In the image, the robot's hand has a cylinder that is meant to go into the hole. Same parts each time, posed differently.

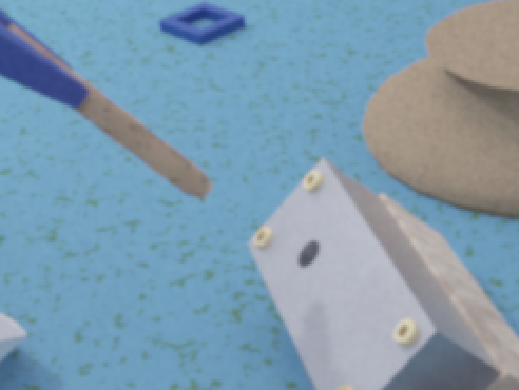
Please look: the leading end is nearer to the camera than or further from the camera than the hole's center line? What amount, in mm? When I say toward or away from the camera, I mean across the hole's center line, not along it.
6.7 mm further

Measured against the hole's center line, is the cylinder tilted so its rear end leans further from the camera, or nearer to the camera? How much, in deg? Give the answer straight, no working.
21 deg further

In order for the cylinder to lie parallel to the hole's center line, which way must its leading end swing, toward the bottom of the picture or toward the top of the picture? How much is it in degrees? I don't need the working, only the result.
5 deg up
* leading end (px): [207, 192]
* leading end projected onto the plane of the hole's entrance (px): [295, 248]
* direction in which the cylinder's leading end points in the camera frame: [0.77, 0.60, 0.23]

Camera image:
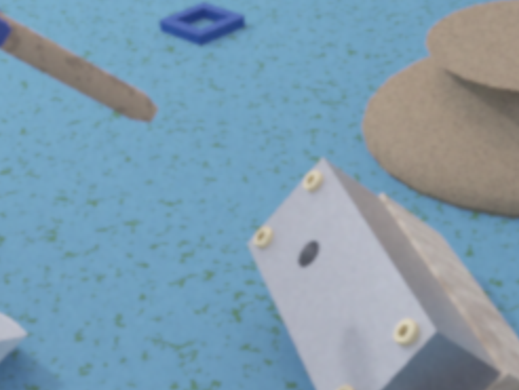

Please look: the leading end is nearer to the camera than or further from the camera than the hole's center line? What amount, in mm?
8.6 mm further

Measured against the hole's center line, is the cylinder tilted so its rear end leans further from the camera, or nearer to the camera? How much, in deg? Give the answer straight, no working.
3 deg further

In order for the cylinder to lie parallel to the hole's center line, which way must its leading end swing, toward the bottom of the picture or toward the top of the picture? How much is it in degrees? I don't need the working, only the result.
5 deg down
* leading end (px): [152, 114]
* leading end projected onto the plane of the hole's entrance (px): [309, 218]
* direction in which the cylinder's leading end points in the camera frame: [0.75, 0.40, 0.52]

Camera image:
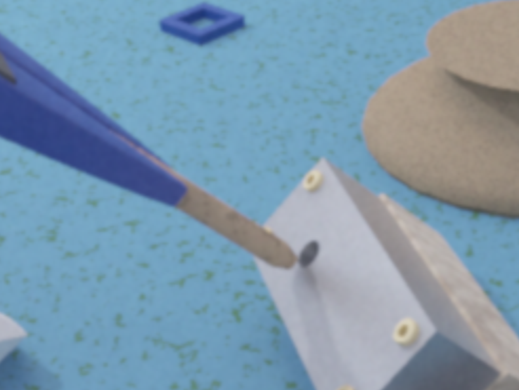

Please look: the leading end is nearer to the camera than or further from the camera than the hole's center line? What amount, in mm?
0.9 mm further

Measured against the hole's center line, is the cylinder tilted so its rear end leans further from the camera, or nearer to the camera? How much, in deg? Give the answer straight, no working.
0 deg

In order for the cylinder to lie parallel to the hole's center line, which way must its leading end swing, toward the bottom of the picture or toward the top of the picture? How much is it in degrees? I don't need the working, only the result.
0 deg
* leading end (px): [291, 261]
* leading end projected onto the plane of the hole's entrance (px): [298, 266]
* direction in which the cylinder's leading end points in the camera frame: [0.69, 0.45, 0.57]

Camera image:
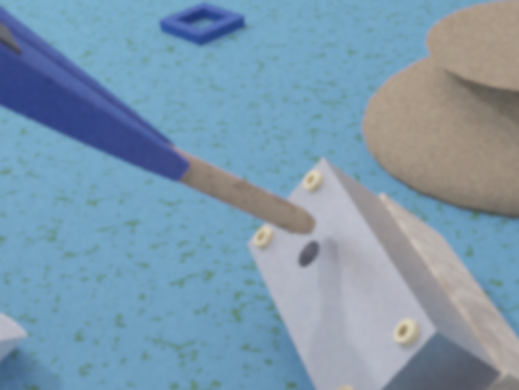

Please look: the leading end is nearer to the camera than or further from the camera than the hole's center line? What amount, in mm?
1.1 mm nearer

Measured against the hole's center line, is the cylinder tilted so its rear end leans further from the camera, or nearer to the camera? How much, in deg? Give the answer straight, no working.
7 deg further

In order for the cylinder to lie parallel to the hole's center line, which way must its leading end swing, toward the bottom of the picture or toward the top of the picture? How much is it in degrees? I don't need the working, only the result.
8 deg down
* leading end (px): [311, 227]
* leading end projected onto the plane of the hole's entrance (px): [323, 235]
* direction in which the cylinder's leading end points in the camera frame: [0.81, 0.37, 0.46]

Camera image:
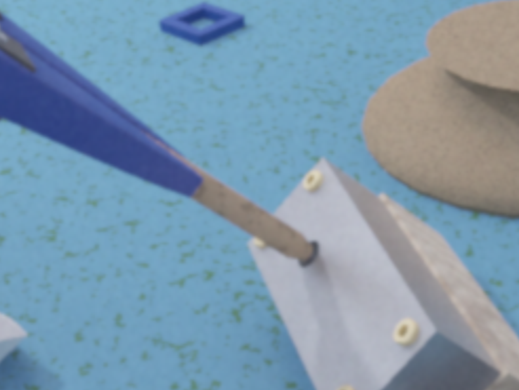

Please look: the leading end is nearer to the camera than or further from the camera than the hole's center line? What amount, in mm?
0.1 mm nearer

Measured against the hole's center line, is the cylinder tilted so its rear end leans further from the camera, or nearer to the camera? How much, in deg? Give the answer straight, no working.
0 deg

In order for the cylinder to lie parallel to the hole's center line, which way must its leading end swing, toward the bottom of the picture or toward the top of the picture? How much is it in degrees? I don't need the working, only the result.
0 deg
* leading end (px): [306, 252]
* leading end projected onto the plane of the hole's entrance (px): [308, 254]
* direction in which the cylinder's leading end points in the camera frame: [0.69, 0.45, 0.57]

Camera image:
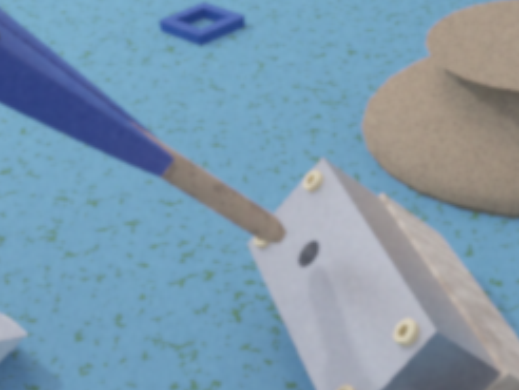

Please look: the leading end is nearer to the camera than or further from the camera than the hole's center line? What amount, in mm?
0.1 mm further

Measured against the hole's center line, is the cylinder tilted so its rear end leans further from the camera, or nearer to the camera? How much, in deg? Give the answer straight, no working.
0 deg

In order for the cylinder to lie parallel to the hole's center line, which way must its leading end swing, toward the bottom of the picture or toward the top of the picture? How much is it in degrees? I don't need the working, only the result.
0 deg
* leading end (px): [280, 235]
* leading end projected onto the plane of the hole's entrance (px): [308, 253]
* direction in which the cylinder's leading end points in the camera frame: [0.69, 0.45, 0.57]

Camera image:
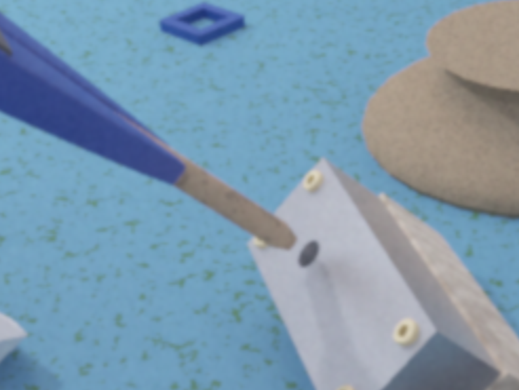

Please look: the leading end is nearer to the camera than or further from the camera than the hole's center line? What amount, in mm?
0.0 mm

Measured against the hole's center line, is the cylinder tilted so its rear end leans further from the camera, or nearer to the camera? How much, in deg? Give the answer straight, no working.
0 deg

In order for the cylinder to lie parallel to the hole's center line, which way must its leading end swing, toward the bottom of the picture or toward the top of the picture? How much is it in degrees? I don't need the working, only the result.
0 deg
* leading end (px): [291, 242]
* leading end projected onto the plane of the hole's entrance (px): [308, 253]
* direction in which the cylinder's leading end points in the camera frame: [0.69, 0.45, 0.57]

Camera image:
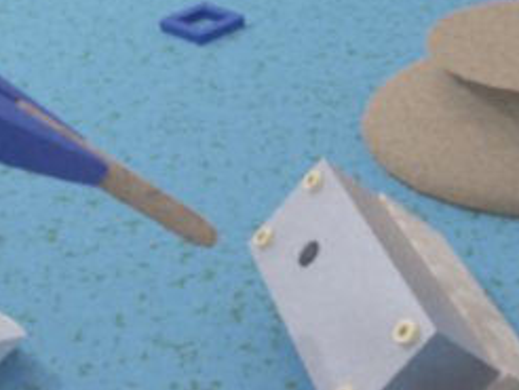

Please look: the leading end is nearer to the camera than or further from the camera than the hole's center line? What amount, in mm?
1.1 mm further

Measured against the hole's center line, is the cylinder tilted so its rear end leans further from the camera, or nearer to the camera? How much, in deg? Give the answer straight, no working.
8 deg nearer
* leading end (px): [212, 239]
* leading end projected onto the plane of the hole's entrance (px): [286, 284]
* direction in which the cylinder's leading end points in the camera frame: [0.60, 0.42, 0.68]
